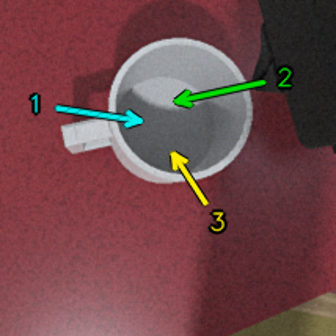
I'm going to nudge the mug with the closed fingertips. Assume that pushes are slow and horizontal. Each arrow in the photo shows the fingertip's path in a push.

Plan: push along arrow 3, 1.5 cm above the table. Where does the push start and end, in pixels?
From (205, 202) to (173, 154)

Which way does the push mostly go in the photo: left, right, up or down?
up

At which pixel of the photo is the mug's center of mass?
(160, 122)

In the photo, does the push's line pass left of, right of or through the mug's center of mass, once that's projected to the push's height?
Through it

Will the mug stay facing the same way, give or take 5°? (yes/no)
yes
